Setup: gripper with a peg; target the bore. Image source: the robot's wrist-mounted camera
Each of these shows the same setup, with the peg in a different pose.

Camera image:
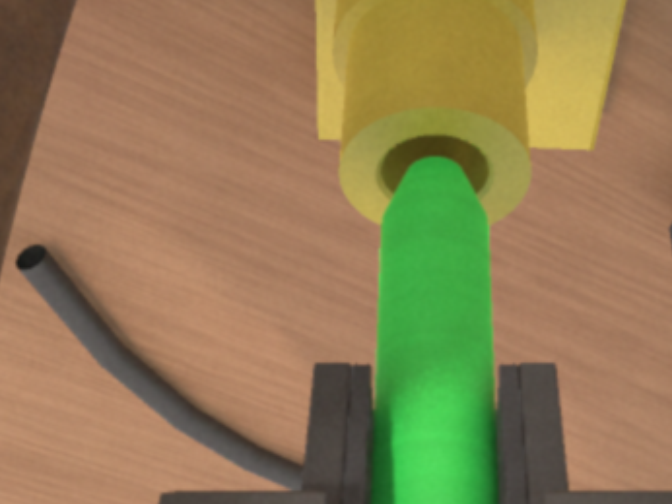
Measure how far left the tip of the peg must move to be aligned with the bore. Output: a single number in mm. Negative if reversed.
0.0
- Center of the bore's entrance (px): (435, 175)

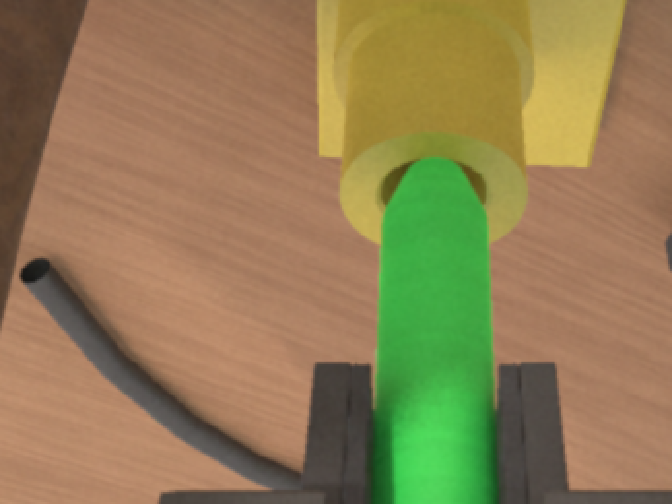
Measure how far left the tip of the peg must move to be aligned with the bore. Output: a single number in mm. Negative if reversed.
0.2
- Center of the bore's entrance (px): (433, 197)

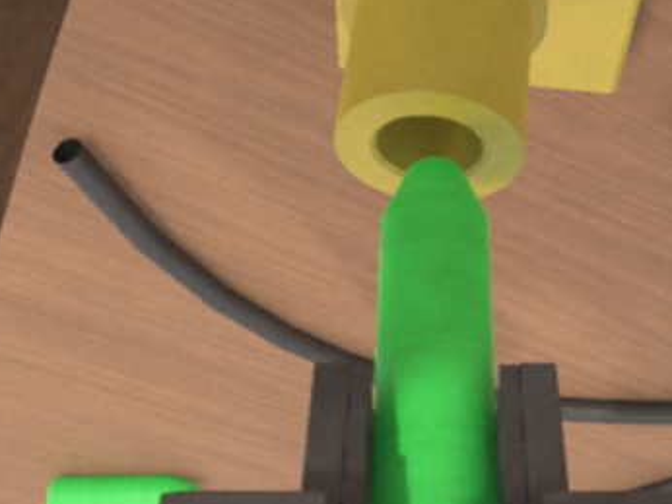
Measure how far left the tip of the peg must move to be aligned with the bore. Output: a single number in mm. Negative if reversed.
1.1
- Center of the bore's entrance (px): (428, 150)

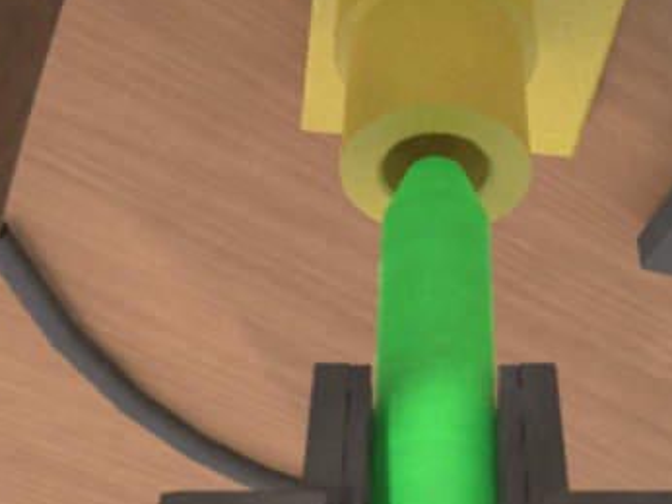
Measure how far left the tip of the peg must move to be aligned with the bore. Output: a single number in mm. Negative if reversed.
0.0
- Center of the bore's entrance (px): (435, 173)

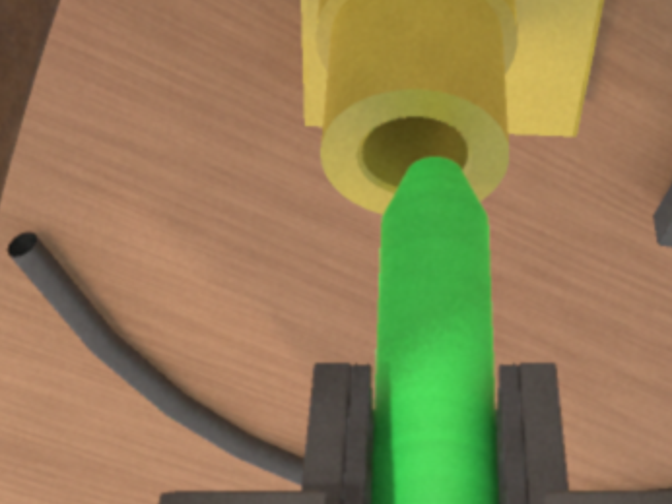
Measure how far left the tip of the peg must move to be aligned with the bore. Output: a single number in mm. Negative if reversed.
2.5
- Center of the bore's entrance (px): (415, 157)

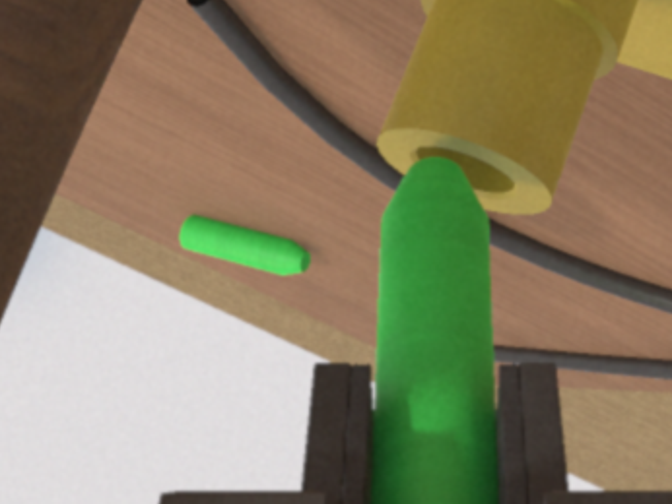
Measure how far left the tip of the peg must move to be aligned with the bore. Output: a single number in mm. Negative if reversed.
-3.1
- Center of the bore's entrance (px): (463, 173)

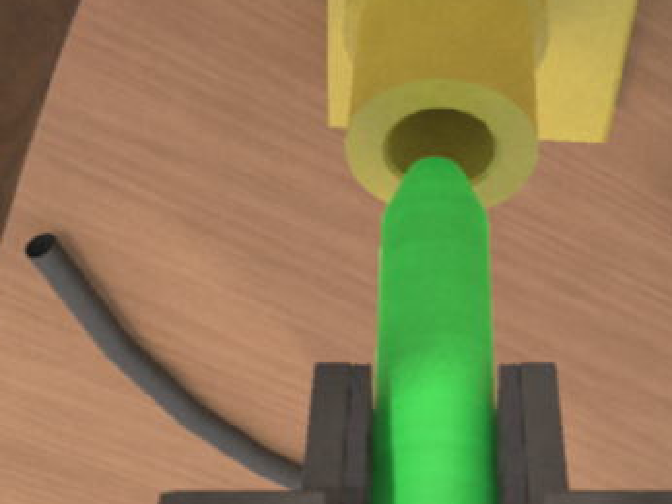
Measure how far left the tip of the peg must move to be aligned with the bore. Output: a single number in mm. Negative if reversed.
-0.7
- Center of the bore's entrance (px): (441, 151)

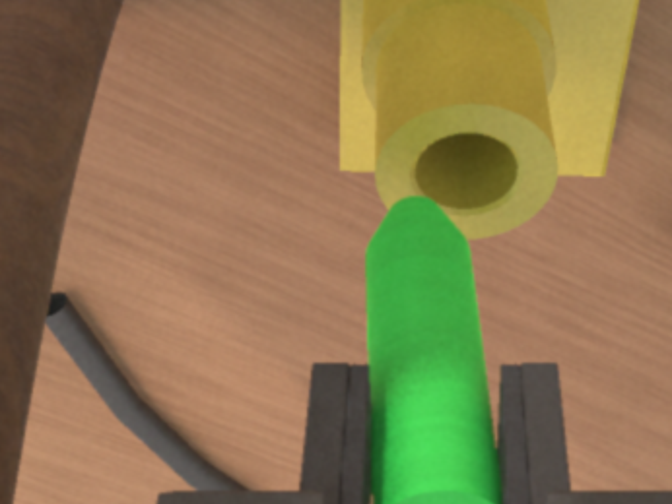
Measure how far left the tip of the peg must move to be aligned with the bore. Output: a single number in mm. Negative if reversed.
-6.8
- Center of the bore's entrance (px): (466, 175)
